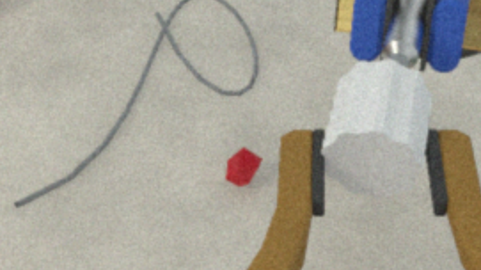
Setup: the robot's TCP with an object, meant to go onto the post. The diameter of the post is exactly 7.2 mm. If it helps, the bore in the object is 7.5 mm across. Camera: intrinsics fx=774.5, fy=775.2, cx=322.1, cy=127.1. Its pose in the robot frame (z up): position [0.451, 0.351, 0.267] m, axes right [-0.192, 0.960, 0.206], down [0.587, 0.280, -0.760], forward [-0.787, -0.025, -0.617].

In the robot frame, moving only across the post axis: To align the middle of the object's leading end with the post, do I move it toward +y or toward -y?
+y

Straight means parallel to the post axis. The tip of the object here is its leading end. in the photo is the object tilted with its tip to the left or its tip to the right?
left

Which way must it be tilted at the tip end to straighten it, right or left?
right

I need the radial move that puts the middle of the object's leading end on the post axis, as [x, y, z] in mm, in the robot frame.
[0.2, 1.1, 1.4]

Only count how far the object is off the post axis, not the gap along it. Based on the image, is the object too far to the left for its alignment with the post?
Yes

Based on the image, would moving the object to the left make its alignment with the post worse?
Yes

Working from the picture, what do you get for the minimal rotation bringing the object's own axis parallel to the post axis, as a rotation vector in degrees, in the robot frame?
[0, -3, -2]

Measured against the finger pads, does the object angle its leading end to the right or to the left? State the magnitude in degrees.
right, 11°

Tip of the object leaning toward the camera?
Yes

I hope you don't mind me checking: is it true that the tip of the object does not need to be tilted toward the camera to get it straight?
Yes

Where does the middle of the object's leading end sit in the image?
[384, 93]

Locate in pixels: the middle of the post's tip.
[398, 61]

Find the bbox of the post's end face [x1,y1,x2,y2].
[388, 52, 409, 69]

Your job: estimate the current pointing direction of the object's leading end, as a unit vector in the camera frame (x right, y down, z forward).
[0.19, -0.73, 0.66]

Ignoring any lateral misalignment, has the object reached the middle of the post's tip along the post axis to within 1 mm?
no

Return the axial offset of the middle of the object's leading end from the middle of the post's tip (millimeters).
9 mm

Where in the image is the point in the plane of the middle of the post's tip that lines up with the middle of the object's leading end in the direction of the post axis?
[391, 64]

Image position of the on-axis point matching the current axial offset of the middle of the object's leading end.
[392, 89]

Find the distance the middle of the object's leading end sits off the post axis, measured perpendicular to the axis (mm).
2 mm
